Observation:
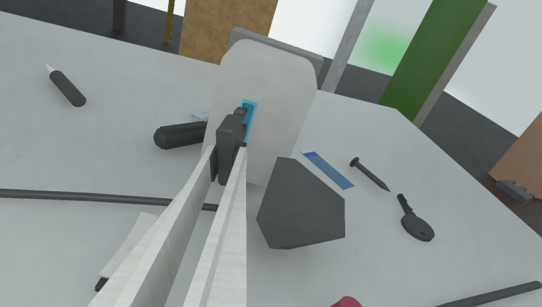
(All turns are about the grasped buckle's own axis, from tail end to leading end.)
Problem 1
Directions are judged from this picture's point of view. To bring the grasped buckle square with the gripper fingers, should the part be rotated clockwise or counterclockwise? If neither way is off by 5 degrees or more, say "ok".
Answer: ok
